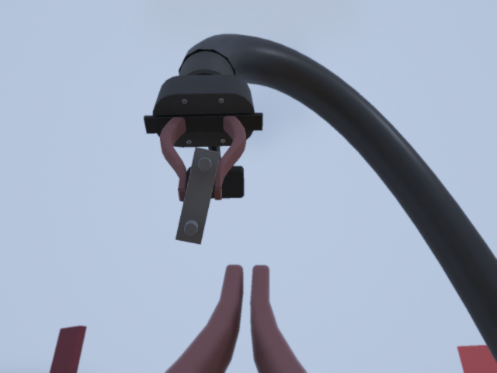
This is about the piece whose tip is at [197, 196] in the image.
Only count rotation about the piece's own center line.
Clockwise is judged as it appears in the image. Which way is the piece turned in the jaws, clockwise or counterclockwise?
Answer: clockwise

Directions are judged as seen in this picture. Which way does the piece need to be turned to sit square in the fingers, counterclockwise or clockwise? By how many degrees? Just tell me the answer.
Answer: 14° counterclockwise

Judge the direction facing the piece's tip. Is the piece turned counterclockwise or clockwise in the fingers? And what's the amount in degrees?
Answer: 14° clockwise

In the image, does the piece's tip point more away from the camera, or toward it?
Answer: toward
